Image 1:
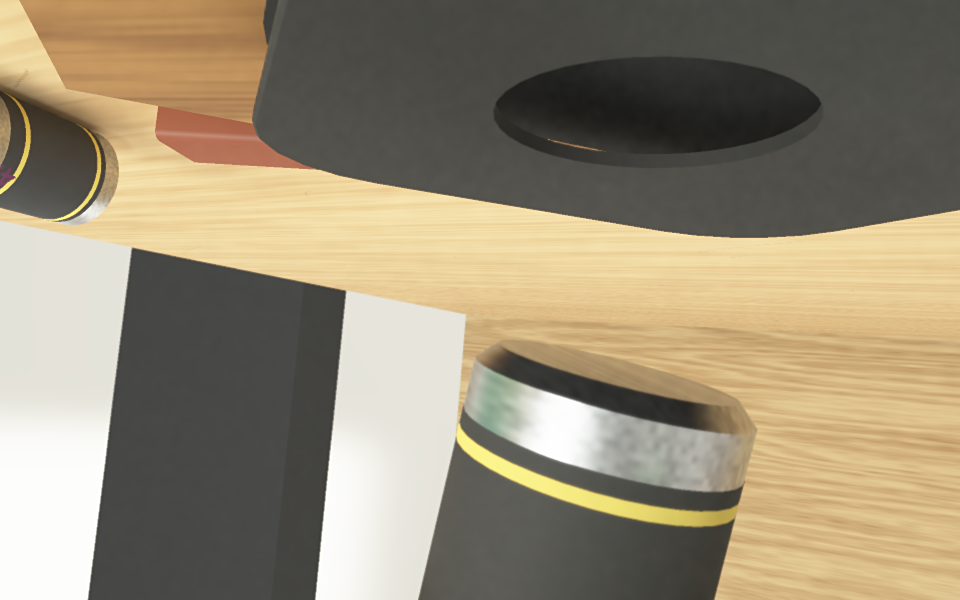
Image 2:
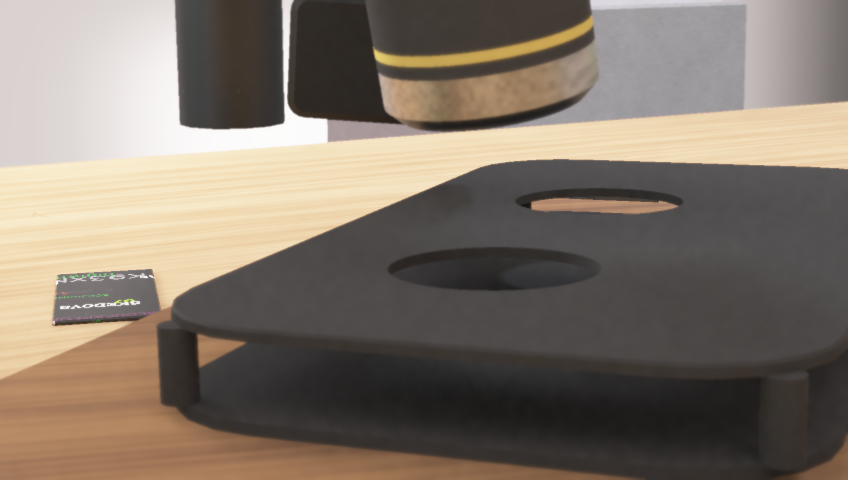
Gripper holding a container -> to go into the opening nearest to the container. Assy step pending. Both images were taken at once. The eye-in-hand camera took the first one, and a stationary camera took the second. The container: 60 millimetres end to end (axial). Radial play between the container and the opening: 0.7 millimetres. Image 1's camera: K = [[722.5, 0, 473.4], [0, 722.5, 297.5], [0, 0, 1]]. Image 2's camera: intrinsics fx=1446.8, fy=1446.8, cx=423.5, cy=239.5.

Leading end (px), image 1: (615, 369)
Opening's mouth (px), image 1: (649, 123)
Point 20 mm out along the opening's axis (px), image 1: (636, 331)
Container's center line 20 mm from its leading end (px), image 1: (570, 554)
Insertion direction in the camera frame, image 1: [0.08, -0.99, 0.09]
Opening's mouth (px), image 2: (494, 267)
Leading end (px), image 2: (493, 104)
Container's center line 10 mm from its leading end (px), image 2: (482, 30)
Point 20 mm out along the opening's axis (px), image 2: (493, 126)
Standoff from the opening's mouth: 23.7 mm
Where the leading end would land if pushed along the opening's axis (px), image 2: (494, 277)
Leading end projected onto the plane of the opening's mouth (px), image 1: (630, 145)
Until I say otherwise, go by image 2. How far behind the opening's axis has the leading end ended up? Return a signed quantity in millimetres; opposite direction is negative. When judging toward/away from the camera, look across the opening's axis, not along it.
-7.0
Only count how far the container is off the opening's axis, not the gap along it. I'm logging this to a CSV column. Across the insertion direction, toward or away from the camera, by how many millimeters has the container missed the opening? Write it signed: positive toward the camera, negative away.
7.0
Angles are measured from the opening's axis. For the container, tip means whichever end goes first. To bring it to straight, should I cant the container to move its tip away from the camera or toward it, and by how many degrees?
Tip toward the camera, 9°
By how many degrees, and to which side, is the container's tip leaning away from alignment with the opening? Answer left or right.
8 degrees, right
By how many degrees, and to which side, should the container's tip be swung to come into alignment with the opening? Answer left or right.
8 degrees, left
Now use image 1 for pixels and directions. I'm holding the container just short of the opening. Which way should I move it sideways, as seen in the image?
Right.
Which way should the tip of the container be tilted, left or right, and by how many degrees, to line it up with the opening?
Left, 10 degrees
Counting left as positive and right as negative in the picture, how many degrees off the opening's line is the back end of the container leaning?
10°
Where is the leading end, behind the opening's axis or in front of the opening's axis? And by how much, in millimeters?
Behind, 6.8 mm
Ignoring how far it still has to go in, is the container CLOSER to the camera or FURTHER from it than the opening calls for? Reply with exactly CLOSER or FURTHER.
FURTHER
